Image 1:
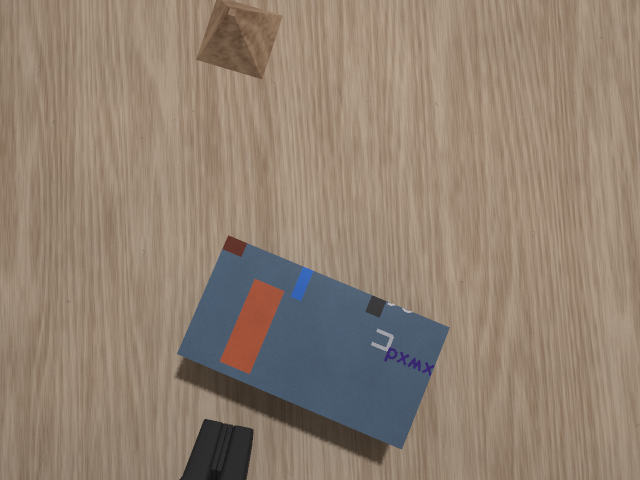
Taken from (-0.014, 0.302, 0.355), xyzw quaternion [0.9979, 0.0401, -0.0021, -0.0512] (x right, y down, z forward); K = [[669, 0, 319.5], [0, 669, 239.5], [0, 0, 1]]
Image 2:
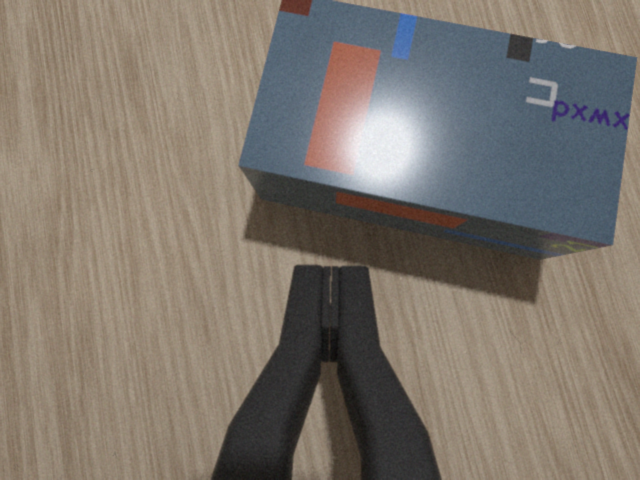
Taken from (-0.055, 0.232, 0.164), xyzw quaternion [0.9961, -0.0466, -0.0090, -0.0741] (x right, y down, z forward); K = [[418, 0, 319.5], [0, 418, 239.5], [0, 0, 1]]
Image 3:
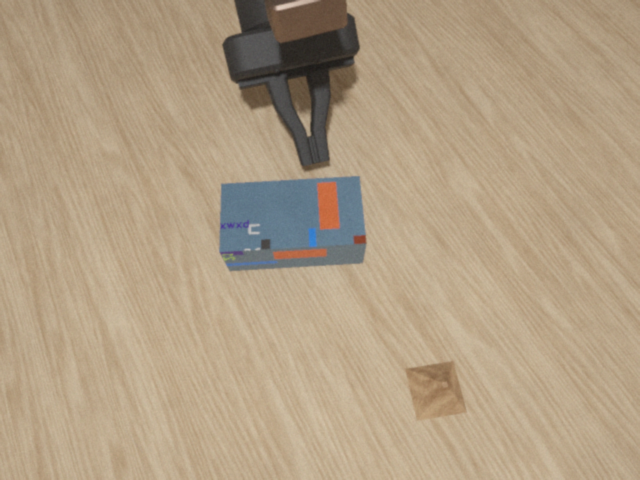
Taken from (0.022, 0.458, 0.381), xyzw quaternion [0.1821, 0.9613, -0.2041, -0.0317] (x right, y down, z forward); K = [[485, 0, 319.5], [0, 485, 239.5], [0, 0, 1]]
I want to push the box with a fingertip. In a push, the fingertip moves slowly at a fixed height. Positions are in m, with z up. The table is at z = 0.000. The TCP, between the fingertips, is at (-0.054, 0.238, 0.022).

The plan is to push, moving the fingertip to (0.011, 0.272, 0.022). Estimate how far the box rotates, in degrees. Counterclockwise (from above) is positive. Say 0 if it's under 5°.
28

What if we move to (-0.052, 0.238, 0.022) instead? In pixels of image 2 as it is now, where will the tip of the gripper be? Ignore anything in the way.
(338, 284)
